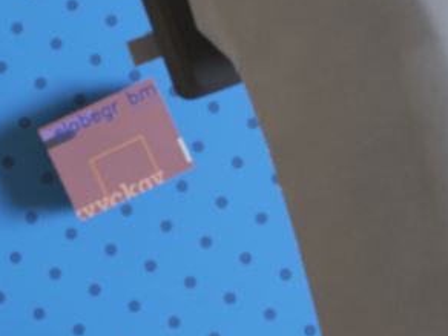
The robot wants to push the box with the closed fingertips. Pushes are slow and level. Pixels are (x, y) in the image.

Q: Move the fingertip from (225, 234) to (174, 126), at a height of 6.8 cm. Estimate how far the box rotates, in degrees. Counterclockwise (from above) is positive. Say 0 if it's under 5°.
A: 28
